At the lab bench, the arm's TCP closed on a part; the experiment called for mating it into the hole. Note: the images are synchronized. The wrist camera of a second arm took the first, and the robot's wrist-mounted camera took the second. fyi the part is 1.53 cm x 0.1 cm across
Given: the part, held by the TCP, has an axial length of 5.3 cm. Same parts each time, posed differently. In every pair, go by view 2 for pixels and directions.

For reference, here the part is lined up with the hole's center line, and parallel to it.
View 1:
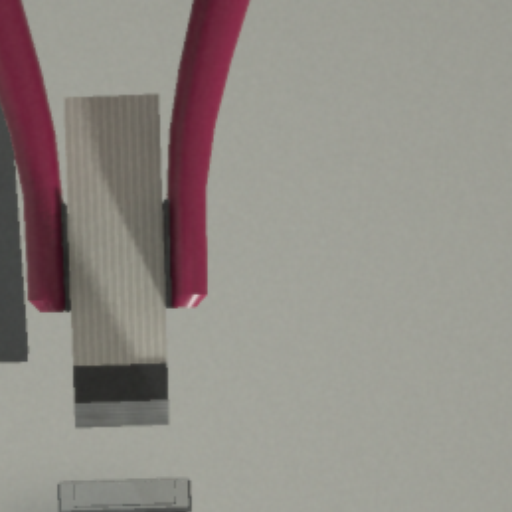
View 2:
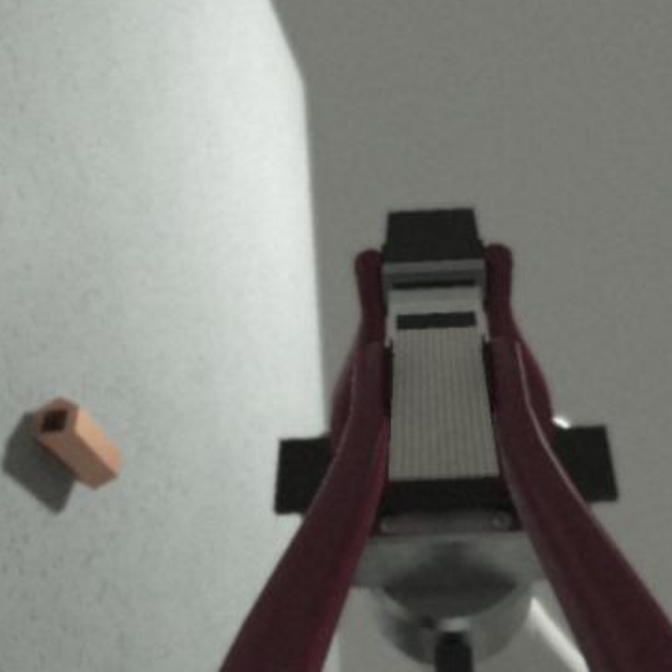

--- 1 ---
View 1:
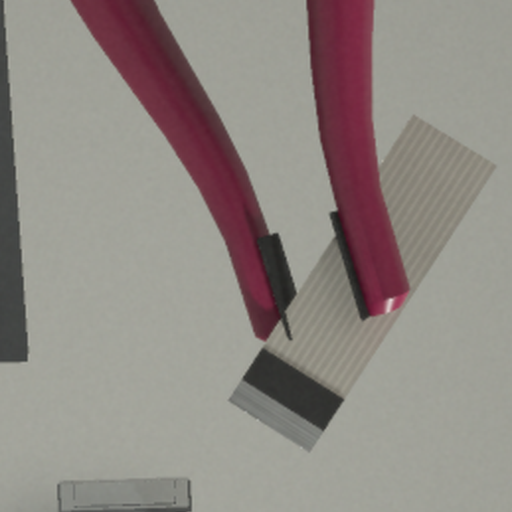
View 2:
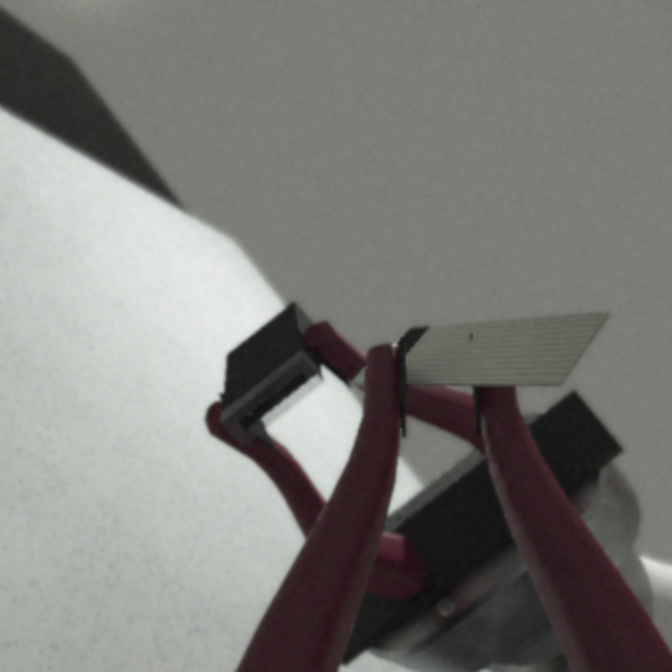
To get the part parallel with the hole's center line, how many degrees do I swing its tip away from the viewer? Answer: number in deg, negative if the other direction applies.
-17

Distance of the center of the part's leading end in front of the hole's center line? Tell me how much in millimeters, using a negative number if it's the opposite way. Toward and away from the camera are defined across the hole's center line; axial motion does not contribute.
+8.6

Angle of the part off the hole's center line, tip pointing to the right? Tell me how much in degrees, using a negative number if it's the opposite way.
-30

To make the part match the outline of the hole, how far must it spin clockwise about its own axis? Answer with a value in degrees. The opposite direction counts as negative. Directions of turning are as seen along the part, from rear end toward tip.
-3

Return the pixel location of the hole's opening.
[272, 402]

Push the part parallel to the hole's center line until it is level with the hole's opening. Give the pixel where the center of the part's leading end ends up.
[371, 341]

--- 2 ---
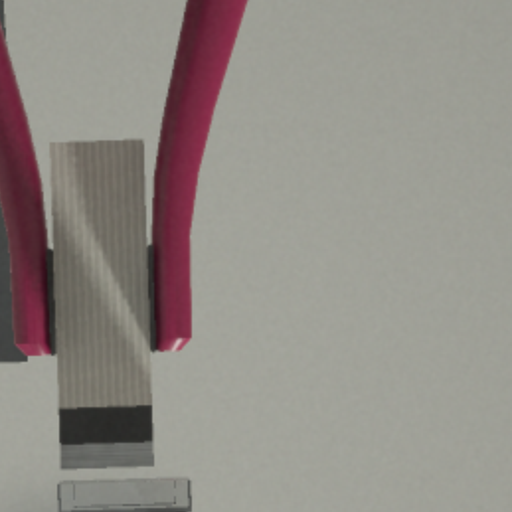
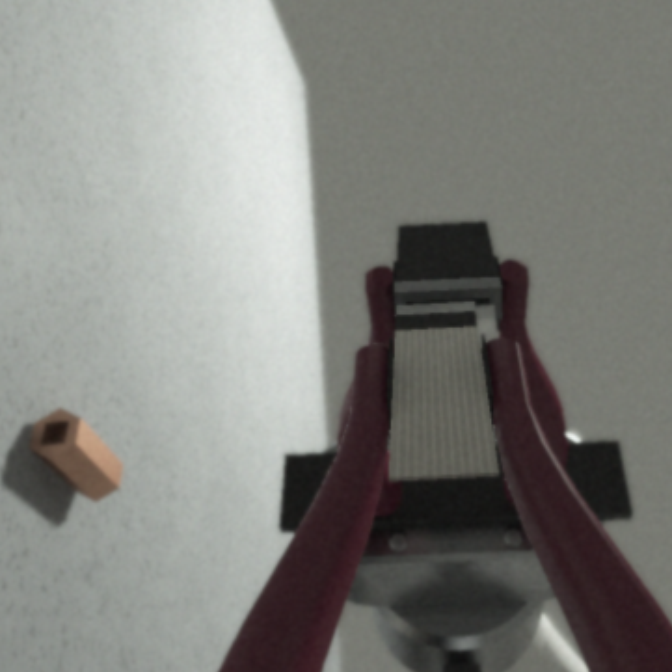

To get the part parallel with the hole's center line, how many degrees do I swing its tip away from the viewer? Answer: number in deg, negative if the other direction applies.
0

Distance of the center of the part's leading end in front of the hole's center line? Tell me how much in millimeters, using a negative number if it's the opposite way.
+1.2

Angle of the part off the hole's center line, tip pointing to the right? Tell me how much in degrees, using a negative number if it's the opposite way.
0

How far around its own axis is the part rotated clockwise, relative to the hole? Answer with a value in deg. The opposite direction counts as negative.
-1

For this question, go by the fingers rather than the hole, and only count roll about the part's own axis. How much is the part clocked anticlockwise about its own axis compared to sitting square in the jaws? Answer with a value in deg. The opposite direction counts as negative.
+1

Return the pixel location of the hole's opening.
[448, 305]

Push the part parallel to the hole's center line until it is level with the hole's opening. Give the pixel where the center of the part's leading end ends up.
[435, 301]
